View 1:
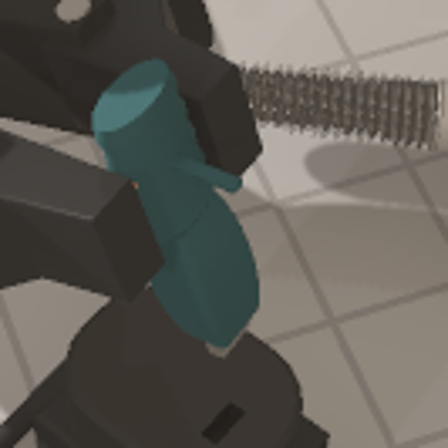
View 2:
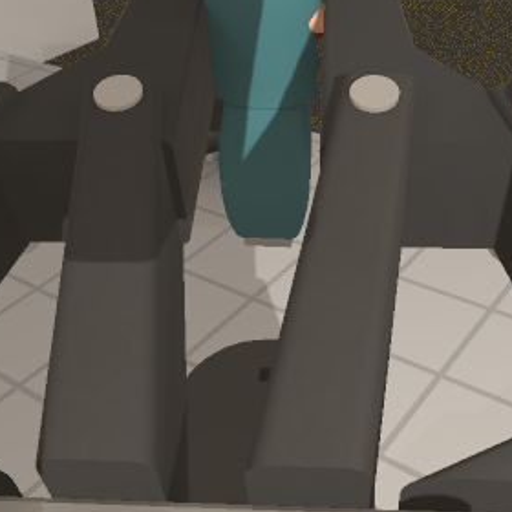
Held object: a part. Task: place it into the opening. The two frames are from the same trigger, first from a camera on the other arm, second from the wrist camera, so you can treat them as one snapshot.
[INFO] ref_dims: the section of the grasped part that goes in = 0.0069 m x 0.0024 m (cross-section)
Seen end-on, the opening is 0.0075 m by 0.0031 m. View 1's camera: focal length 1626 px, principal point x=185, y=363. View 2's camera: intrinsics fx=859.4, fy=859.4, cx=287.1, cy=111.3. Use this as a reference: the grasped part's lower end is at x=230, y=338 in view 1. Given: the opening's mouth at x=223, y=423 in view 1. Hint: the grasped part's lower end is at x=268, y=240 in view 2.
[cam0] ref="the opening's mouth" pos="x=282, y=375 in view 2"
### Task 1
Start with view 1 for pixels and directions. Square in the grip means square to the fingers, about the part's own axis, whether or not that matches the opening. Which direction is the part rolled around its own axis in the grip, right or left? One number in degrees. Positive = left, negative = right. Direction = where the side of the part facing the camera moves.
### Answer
0
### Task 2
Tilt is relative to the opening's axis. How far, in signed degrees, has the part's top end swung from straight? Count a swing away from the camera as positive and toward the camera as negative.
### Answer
+4°
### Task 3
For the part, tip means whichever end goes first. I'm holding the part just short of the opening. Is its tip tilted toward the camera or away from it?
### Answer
Toward the camera.
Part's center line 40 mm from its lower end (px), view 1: x=152, y=150
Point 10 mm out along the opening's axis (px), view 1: x=226, y=392
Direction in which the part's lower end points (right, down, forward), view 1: [0.26, 0.57, 0.78]
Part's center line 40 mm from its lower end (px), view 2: x=263, y=17
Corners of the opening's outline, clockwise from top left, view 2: x=260, y=367, x=307, y=368, x=305, y=382, x=257, y=381
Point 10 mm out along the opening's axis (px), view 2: x=277, y=324
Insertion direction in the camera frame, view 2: [0.08, 0.90, 0.42]
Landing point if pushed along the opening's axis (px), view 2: x=282, y=375
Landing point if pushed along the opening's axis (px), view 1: x=222, y=423
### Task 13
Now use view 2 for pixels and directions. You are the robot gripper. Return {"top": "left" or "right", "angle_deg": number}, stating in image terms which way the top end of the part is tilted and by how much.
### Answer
{"top": "right", "angle_deg": 3}
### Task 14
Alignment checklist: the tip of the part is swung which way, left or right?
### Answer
left
